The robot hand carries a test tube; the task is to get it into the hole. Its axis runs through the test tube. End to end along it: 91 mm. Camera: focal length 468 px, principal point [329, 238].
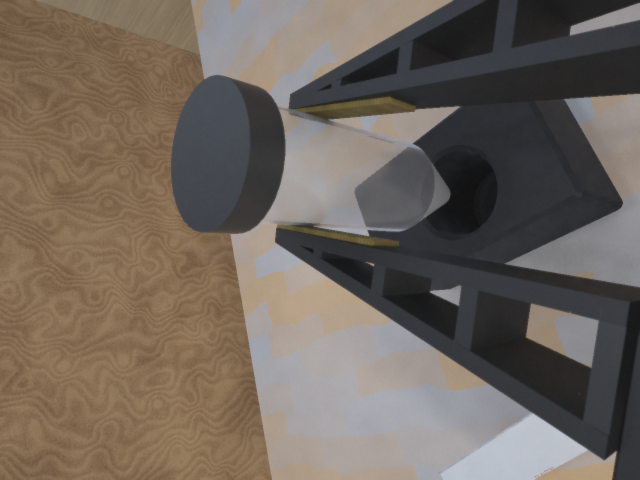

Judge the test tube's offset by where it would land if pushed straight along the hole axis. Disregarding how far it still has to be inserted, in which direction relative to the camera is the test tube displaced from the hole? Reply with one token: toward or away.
away
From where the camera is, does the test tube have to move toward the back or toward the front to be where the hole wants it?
front
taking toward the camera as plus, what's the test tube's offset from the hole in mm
-2.0 mm
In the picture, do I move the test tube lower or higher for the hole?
Move it higher in the picture.
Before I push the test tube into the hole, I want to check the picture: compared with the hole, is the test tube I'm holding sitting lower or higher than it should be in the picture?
lower
